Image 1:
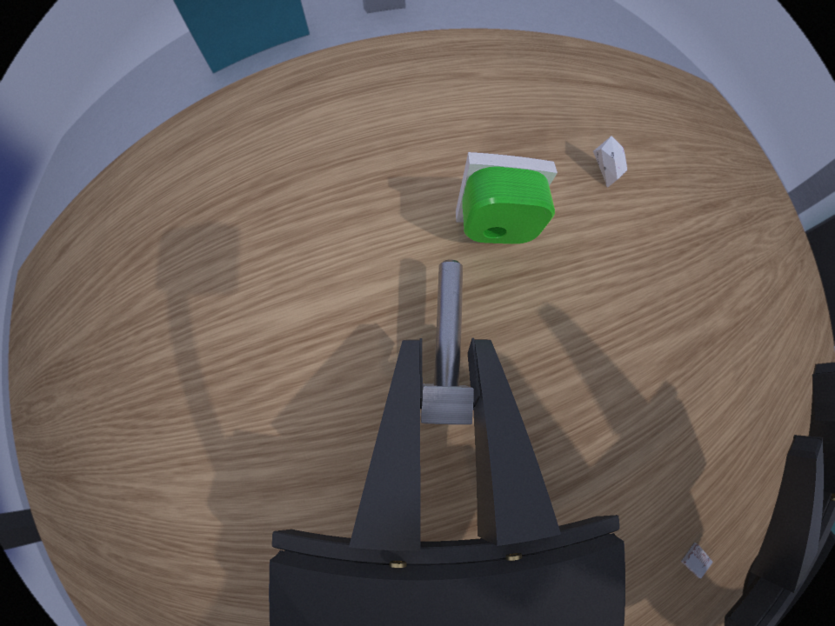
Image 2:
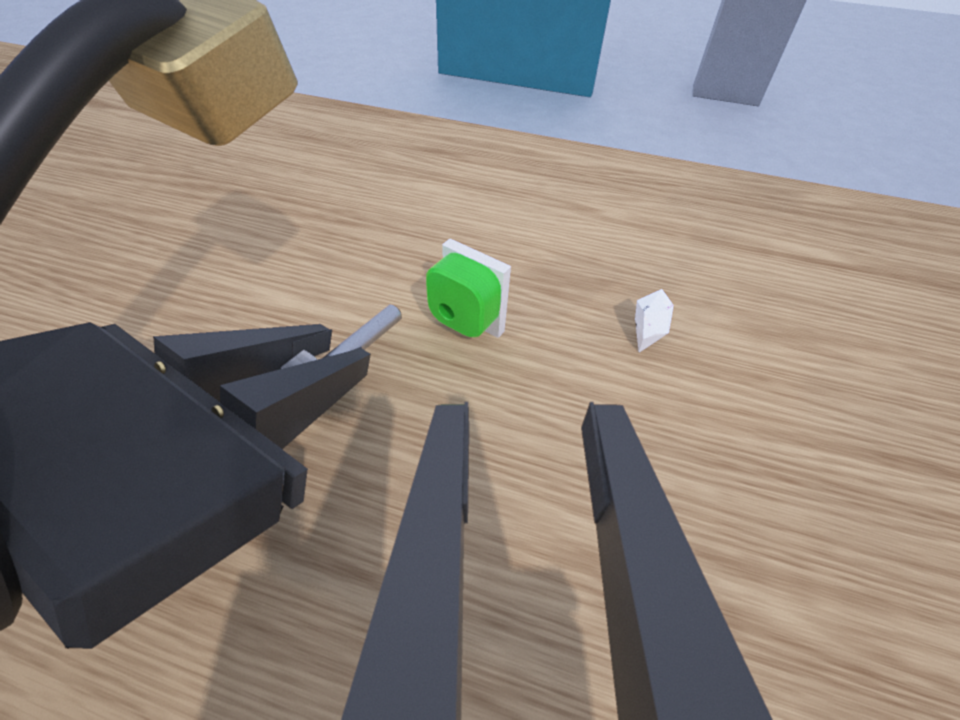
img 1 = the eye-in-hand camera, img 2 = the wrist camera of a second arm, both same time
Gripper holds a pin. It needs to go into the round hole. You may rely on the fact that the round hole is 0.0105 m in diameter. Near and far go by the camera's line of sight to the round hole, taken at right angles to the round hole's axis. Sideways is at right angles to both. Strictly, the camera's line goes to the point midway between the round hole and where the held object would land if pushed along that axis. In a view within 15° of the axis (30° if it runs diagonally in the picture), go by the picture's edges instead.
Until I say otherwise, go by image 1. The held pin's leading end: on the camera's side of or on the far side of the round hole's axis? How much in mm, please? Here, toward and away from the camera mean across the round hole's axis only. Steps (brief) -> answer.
Image 1: tip at (450, 262), round hole at (495, 232)
Image 2: tip at (396, 310), round hole at (446, 311)
Let g be the gap along the axis, d the offset away from image 1's camera, and s the offset to the right in image 1
s ≈ -20.9 mm
In image 1 it looks 10.8 mm out along the axis: 0.89 g + 0.46 d + 0.04 s = 10.8
In image 2 it looks -18.4 mm across the axis (down is positive): 0.7 d + 0.71 s = -18.4
Solving: g = 15.7 mm, d = -5.1 mm
Answer: Camera's side, 5.1 mm

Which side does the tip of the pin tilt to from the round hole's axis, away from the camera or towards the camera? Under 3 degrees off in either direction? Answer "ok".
ok

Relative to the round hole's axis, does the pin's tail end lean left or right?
Left

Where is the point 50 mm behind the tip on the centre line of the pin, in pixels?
(446, 380)

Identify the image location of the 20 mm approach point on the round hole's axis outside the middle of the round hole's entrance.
(499, 273)

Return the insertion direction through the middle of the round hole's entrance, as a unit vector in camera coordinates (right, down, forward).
[0.00, -0.98, 0.22]

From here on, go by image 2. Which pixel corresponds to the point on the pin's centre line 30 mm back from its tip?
(356, 344)

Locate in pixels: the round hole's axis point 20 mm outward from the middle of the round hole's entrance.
(422, 333)

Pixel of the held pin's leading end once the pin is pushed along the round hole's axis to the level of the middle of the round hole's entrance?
(415, 295)

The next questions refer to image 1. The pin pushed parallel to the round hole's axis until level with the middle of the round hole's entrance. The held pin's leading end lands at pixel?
(449, 230)
